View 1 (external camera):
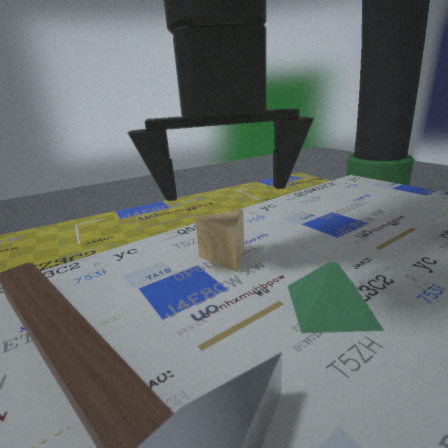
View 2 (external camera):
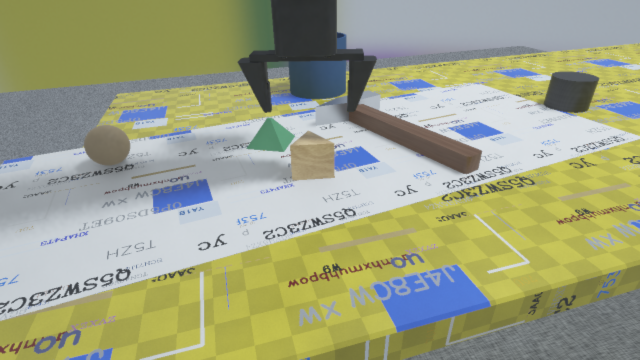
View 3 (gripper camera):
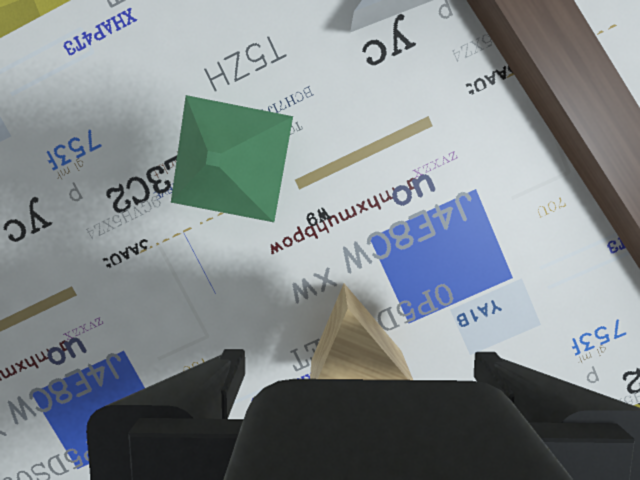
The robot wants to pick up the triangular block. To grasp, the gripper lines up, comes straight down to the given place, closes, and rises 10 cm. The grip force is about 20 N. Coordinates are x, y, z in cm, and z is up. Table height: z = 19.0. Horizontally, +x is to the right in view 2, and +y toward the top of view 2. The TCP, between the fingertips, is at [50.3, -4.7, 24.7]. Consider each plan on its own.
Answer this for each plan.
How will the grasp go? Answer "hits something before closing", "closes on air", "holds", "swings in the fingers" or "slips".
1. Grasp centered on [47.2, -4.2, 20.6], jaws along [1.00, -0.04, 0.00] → hits something before closing
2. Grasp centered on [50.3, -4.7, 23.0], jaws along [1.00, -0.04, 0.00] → closes on air
